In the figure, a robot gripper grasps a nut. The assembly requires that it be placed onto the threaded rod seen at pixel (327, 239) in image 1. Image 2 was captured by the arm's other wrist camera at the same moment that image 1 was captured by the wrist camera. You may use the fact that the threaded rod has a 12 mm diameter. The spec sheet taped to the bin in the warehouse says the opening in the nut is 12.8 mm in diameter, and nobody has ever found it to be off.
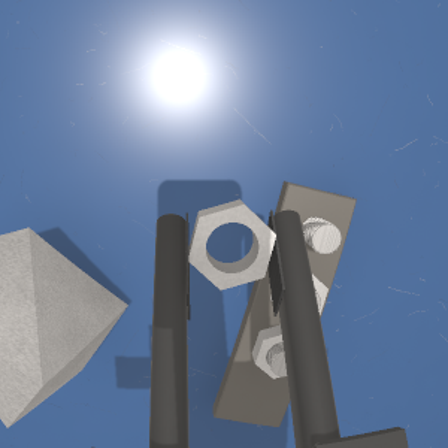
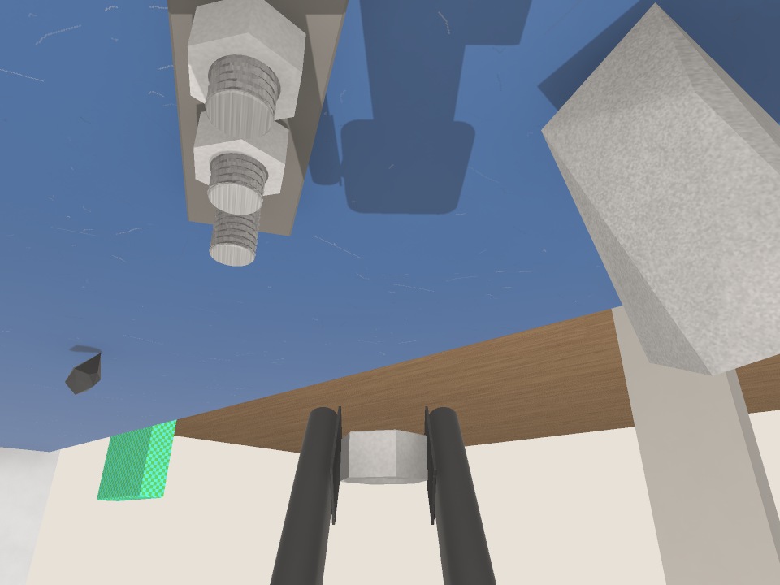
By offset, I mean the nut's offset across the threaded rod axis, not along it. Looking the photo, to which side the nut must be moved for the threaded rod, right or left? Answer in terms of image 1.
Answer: Right
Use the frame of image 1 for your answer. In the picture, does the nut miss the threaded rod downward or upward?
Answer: It misses upward in the picture.
